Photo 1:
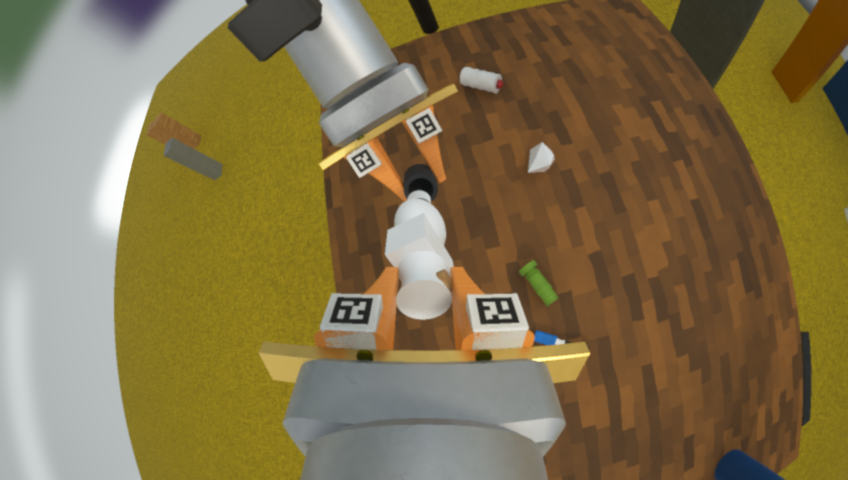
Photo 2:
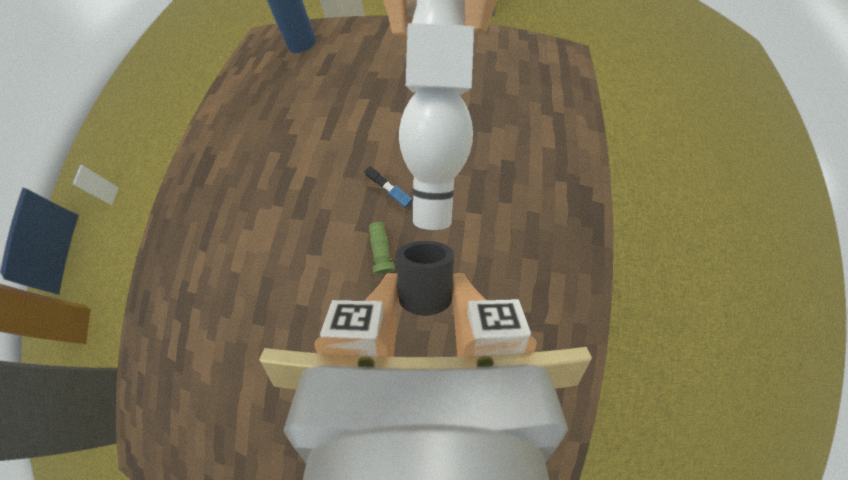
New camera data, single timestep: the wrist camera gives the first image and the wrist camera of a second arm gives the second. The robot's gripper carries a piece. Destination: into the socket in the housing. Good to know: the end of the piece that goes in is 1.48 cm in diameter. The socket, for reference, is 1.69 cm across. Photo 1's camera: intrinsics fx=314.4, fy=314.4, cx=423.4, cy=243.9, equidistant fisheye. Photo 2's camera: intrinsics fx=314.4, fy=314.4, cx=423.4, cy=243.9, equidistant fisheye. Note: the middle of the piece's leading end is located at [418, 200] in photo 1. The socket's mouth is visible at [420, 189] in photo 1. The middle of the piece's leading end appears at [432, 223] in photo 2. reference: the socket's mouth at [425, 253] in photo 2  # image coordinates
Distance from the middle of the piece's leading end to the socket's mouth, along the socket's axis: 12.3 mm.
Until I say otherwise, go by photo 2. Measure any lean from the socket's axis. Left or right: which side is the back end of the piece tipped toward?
Right
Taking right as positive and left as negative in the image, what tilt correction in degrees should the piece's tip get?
2°
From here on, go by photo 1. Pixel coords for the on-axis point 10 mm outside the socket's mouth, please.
[421, 195]
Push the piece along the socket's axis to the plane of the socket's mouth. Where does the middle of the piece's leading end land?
[418, 193]
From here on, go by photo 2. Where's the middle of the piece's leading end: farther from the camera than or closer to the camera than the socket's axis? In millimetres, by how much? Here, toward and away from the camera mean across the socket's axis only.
1.4 mm farther
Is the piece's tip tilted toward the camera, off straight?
Yes.
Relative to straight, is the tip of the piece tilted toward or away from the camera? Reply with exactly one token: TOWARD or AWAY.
TOWARD
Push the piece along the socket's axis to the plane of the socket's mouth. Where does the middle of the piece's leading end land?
[431, 251]
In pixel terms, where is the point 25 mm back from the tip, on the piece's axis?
[434, 158]
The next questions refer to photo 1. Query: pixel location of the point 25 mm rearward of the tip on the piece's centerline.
[419, 220]
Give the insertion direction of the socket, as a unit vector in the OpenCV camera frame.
[-0.05, -0.52, 0.85]
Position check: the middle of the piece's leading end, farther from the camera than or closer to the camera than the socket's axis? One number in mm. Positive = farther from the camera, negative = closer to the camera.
2.3
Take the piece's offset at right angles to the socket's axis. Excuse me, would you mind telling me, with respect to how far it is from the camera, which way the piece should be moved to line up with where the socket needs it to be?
Nearer the camera
